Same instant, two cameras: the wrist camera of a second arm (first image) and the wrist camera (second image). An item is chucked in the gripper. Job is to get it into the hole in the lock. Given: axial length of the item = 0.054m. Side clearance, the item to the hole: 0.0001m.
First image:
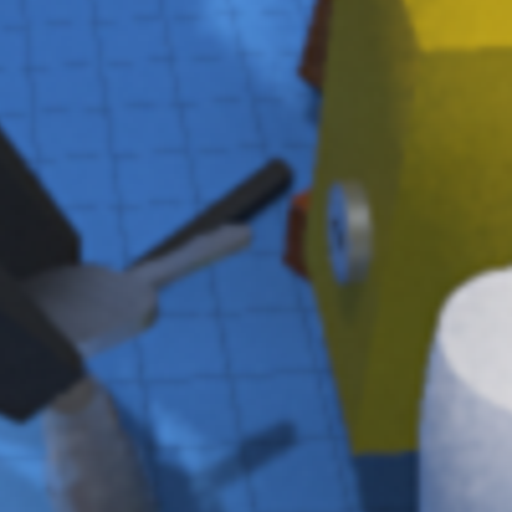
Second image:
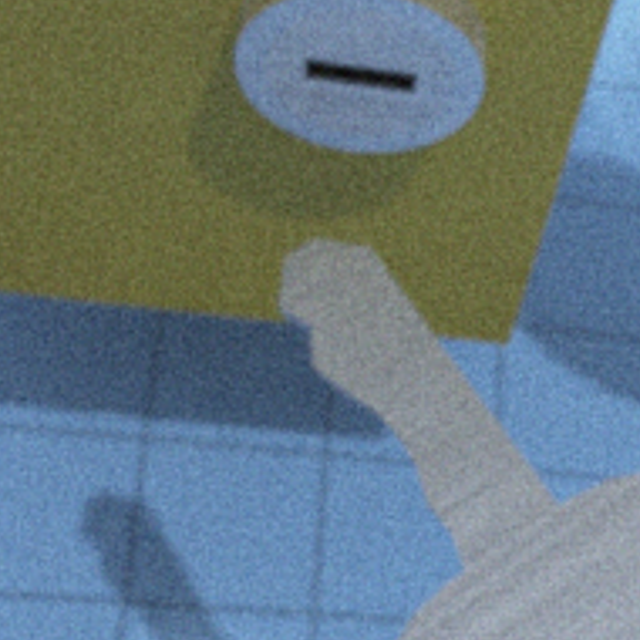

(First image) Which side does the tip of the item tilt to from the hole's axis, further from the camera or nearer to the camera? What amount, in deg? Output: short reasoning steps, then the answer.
If it were straight, the item would be seen about 82° from end-on
It's seen about 54° from end-on
Its tail end leans 82 - 54 = 28° nearer to the camera, so its tip points further from the camera
So: 28° further
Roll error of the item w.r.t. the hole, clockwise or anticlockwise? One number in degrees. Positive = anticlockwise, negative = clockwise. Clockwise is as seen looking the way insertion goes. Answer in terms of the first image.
22
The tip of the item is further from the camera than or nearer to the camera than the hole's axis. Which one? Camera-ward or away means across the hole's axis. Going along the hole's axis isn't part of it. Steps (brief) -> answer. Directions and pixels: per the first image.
The first image: tip at (247, 230), hole at (338, 232)
The second image: tip at (303, 254), hole at (360, 75)
Let g be the gap along the axis, d the offset away from the first image's camera, and s the offset downward in the first image
s ≈ -1.3 mm
In the first image it looks 15.7 mm out along the axis: 0.98 g + 0.2 d = 15.7
In the second image it looks -2.9 mm across the axis (right is positive): -0.75 d + 0.66 s = -2.9
Solving: g = 15.5 mm, d = 2.7 mm
So: Further
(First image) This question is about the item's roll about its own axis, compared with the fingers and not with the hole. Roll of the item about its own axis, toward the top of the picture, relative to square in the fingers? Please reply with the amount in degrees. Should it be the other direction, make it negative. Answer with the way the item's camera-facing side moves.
9
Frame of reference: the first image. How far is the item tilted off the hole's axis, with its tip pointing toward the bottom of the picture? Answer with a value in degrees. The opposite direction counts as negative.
-17
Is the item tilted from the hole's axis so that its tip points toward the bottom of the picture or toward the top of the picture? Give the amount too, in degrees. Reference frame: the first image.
17° up
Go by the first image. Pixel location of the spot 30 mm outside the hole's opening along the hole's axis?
(167, 242)
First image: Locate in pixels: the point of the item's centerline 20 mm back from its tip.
(160, 270)
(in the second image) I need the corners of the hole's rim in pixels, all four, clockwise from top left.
(305, 58), (417, 73), (414, 92), (304, 77)
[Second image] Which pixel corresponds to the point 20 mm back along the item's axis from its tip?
(458, 471)
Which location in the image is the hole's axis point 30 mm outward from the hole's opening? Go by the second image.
(334, 439)
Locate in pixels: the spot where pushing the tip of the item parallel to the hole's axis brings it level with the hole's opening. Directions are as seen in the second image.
(319, 78)
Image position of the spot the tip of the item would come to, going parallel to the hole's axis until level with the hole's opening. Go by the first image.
(335, 225)
